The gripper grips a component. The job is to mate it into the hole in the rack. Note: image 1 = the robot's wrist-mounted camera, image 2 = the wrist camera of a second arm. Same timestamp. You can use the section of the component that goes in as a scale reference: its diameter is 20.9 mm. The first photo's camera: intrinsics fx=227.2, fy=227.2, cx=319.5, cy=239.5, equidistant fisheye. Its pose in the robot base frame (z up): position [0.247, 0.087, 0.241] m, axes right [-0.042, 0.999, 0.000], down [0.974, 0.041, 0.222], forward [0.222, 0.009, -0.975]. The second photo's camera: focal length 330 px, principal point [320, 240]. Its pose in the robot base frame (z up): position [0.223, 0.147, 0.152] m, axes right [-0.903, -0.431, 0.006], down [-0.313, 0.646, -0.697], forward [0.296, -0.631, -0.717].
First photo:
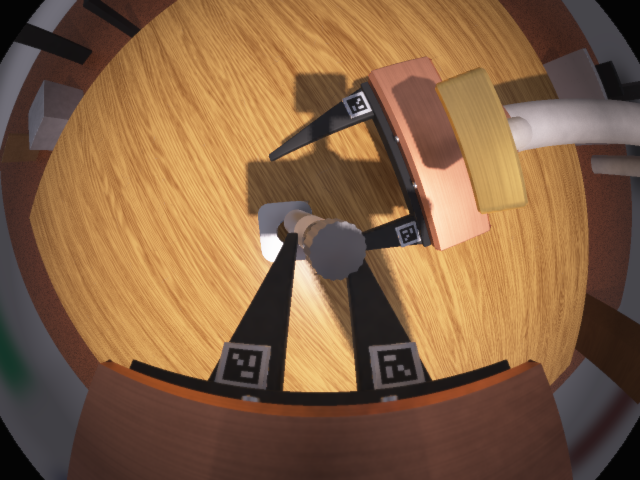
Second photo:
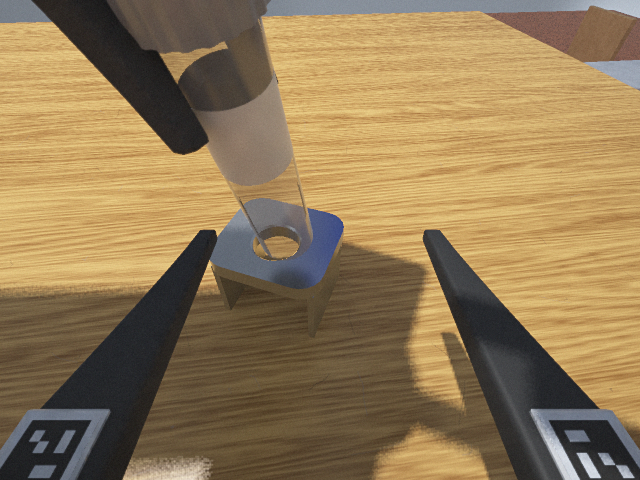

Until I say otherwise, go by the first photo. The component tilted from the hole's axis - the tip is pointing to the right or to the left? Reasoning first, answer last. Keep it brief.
Tip at [296, 222]
50 mm back along its center line: [311, 232]
If it were straight, that would be at [287, 234]
The difference has a component of 23.6 px to the right
At about 1.64 px/mm, that's 23.6 / 1.64 = 14.4 mm
Its rear end leans asin(14.4 / 50) = 17° that way, so its tip points to the left
So: left
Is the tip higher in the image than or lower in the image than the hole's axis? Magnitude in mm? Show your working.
Tip at [296, 222], hole at [288, 232]
Gap along the axis ≈ 14.6 mm
Pushed straight in, it lands at [298, 219]
Its miss has a component of 12.3 px toward the top of the picture
Scale that way ≈ 1.11 px/mm
Offset = 12.3 / 1.11 = 11.1 mm
So: 11.1 mm higher
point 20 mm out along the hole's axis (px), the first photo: [285, 236]
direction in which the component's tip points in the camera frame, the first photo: [-0.29, -0.21, 0.94]
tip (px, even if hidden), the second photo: [287, 238]
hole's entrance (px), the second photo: [276, 241]
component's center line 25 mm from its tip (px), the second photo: [273, 202]
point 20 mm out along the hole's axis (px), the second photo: [271, 208]
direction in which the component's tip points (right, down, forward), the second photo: [0.10, 0.48, 0.87]
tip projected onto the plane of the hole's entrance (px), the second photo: [289, 261]
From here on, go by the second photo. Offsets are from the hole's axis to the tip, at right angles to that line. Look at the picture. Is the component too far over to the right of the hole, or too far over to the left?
right
